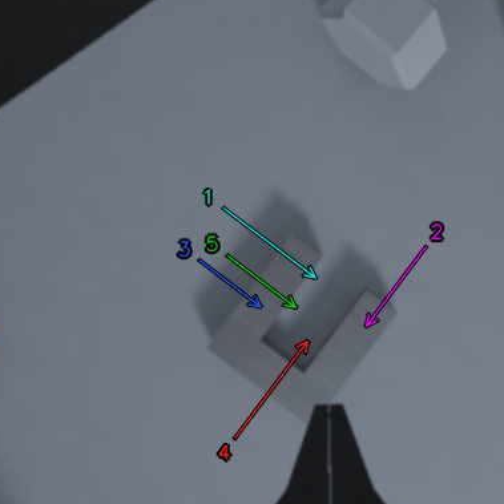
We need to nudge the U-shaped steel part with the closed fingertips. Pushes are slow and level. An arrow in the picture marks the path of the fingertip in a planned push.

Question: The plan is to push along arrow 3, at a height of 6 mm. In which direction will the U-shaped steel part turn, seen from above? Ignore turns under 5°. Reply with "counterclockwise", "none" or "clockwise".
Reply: none
